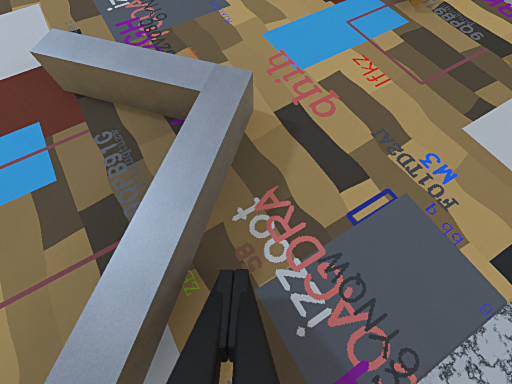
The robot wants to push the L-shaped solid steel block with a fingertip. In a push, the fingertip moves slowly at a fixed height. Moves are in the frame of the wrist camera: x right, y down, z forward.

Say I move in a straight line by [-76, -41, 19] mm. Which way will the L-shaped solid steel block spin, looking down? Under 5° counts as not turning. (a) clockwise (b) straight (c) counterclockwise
a

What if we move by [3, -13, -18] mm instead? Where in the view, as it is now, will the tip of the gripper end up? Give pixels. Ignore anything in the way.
[238, 256]
